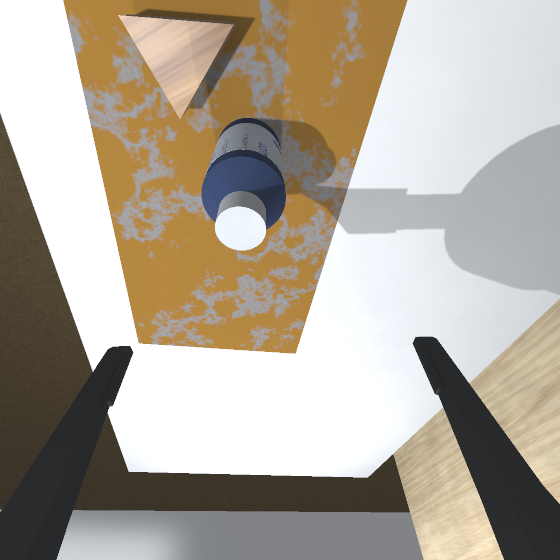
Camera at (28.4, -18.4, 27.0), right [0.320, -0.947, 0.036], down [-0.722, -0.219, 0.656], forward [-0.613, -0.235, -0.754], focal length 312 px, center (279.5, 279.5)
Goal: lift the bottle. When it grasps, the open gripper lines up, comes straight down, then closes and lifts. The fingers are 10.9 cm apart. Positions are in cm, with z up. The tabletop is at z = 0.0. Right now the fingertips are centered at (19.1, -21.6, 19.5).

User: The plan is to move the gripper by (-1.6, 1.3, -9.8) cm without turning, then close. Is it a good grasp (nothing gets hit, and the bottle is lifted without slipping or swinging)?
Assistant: No
